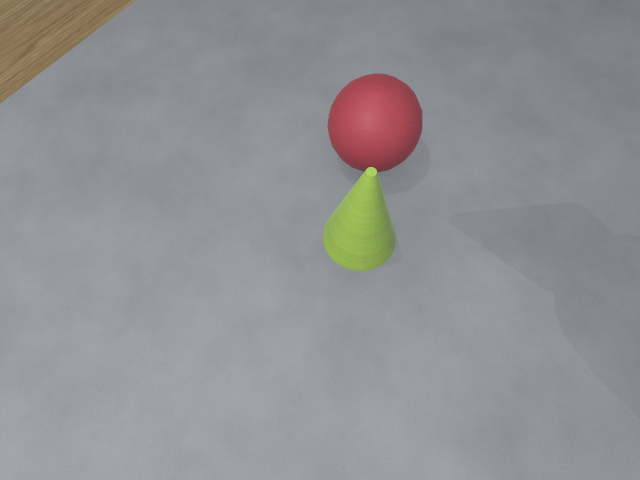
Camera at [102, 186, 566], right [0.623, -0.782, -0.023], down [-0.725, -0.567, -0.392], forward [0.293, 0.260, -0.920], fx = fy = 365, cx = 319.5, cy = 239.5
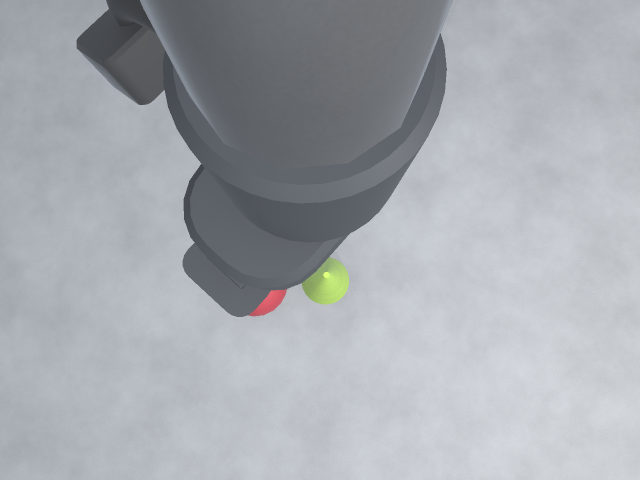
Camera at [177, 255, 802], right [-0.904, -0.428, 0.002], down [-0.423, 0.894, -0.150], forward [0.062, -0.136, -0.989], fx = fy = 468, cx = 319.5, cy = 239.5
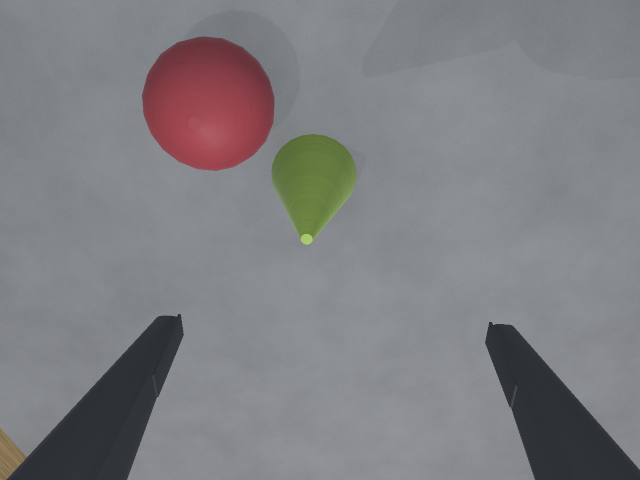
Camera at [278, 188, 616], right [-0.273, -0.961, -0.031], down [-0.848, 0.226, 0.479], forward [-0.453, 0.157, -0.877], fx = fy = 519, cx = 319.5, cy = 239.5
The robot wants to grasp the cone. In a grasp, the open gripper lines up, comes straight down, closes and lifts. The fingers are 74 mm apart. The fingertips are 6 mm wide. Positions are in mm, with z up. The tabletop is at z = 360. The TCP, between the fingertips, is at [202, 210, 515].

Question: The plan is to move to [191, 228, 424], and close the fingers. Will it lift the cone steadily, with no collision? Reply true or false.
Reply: false
